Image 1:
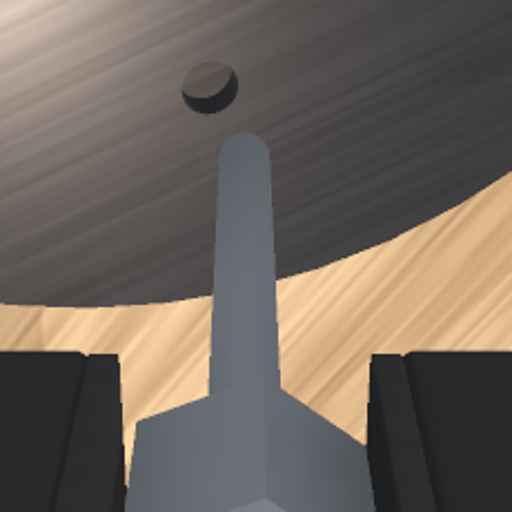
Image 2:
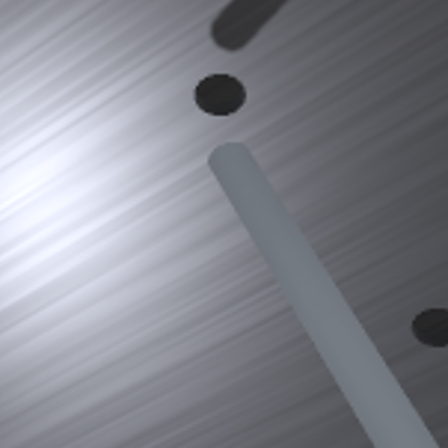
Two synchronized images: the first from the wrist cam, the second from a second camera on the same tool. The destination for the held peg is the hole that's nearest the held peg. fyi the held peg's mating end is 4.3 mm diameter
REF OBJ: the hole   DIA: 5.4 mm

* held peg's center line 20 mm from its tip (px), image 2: x=309, y=289
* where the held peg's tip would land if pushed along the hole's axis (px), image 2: x=219, y=99
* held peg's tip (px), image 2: x=228, y=158
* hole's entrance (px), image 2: x=220, y=95
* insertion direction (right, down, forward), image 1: [-0.23, -0.67, 0.71]
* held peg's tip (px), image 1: x=244, y=157
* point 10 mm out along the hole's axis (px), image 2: x=227, y=139
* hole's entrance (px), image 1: x=210, y=88
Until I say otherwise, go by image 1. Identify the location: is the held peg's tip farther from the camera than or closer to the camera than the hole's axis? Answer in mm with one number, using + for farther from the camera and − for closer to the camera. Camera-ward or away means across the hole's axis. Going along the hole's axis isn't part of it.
0
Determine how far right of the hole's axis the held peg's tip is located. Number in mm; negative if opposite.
0
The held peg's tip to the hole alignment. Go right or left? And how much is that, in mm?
0 mm
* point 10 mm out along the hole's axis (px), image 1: x=234, y=144
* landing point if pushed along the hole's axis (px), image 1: x=212, y=83
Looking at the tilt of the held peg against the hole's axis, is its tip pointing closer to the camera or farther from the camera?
farther
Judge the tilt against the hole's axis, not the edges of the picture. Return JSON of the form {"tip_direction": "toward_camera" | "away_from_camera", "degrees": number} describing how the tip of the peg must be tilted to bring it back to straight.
{"tip_direction": "toward_camera", "degrees": 16}
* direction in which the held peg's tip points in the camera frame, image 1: [0.00, -0.51, 0.86]
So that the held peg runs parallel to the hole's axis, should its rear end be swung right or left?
right
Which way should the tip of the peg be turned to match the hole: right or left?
Left
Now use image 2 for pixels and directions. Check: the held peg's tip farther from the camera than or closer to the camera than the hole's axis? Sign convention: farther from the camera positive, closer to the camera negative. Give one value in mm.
1
